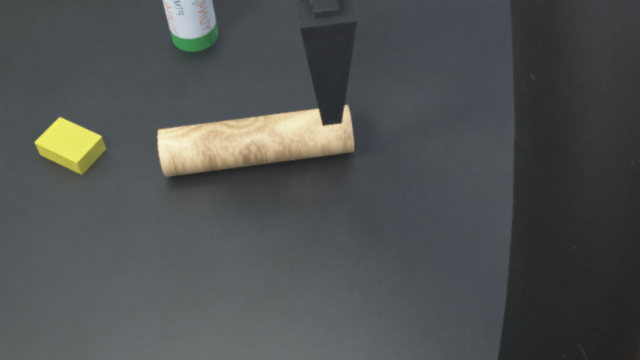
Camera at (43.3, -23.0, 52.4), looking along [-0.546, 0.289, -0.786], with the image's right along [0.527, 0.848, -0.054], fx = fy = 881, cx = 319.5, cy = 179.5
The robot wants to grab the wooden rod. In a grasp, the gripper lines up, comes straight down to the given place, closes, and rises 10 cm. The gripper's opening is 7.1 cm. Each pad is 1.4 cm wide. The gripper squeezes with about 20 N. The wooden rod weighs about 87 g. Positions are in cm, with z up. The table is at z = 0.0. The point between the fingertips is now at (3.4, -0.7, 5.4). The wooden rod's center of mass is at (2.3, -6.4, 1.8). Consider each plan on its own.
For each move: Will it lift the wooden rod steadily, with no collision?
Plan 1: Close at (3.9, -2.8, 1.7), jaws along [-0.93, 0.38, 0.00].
Yes.
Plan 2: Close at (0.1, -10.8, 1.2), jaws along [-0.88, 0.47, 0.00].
Yes.
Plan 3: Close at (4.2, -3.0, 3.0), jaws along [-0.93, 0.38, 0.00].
No.
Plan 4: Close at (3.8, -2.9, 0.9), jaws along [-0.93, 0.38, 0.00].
Yes.
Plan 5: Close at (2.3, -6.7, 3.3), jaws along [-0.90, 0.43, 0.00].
No.
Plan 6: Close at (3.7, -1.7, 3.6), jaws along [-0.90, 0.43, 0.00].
No.
